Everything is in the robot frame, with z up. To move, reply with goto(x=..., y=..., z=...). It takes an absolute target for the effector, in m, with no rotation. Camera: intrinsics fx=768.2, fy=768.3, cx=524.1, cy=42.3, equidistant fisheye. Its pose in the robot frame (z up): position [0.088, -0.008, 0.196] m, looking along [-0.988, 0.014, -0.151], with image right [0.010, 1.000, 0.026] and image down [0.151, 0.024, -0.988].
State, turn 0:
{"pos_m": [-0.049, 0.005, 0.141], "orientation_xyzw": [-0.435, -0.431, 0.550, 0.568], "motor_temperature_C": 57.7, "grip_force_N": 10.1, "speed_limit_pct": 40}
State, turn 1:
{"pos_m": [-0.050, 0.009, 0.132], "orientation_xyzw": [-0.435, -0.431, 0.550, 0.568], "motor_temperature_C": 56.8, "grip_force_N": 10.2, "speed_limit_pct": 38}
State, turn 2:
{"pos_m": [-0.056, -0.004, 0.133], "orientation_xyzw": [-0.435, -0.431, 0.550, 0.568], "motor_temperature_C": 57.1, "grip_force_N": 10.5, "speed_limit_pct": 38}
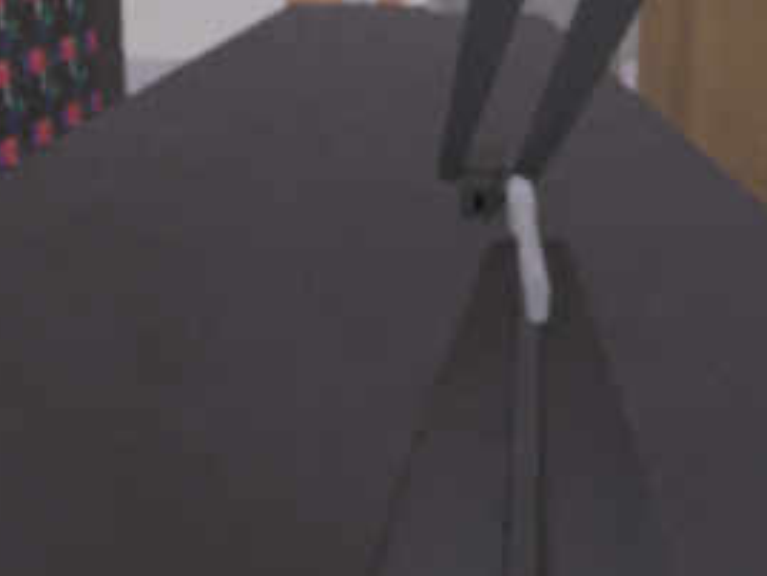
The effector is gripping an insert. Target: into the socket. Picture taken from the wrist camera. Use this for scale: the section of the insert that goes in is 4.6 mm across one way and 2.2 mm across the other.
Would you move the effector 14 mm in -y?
goto(x=-0.056, y=-0.018, z=0.133)
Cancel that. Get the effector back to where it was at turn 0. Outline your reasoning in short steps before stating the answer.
Now at [-0.056, -0.004, 0.133]
Move by [0.007, 0.009, 0.008]
x: -0.056 + 0.007 = -0.049
y: -0.004 + 0.009 = 0.005
z: 0.133 + 0.008 = 0.141
Answer: goto(x=-0.049, y=0.005, z=0.141)
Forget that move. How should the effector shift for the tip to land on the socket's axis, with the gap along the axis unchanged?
goto(x=-0.056, y=-0.014, z=0.128)
